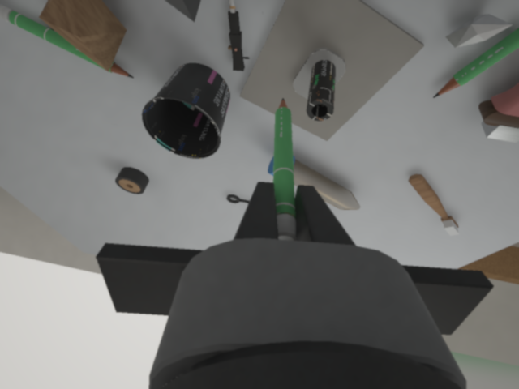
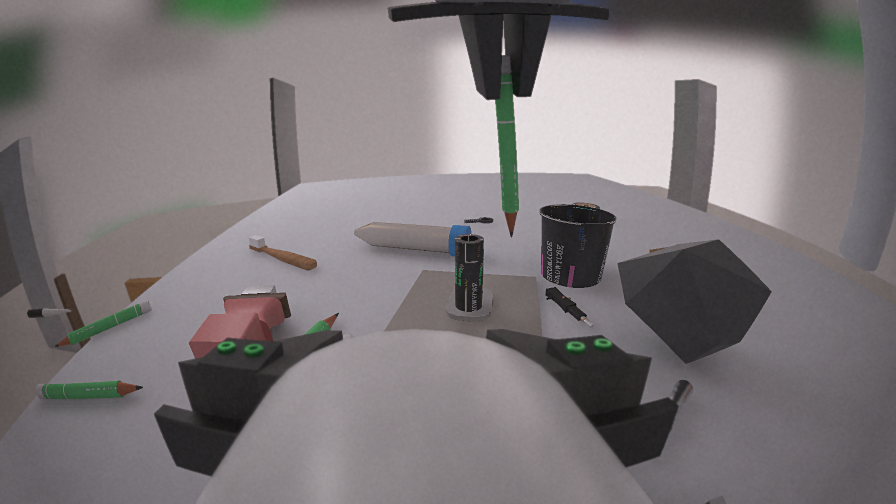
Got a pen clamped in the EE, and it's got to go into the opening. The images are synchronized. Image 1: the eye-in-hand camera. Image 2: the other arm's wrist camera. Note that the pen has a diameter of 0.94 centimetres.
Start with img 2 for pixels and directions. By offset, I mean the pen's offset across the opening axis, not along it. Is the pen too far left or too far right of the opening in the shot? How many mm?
Right, 24.3 mm
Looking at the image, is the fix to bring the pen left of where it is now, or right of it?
The fix is to bring it left.
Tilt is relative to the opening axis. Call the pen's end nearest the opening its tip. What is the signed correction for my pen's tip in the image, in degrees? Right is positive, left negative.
-4°
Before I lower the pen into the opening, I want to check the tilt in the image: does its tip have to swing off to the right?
No
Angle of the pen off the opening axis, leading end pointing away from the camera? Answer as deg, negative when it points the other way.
9
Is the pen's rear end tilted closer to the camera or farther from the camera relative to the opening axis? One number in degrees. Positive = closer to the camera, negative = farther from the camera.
9
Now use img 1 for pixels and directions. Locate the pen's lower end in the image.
[283, 98]
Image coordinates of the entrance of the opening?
[319, 110]
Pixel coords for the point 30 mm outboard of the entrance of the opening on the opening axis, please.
[316, 145]
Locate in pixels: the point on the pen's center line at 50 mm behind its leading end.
[283, 152]
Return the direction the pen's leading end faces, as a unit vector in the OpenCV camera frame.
[0.05, -0.76, 0.65]
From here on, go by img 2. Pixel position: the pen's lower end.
[511, 236]
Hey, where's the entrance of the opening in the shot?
[469, 238]
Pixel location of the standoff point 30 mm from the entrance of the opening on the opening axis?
[469, 186]
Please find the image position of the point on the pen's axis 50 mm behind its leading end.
[507, 151]
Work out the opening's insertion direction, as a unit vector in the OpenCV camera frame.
[0.01, 0.94, 0.35]
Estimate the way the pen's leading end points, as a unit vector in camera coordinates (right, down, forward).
[0.11, 0.87, 0.48]
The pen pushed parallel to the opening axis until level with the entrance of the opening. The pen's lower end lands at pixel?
[511, 238]
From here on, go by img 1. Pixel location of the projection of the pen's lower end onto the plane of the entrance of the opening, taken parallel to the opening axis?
[283, 97]
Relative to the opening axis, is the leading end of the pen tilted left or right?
Left
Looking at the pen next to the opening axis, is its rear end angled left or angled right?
Right
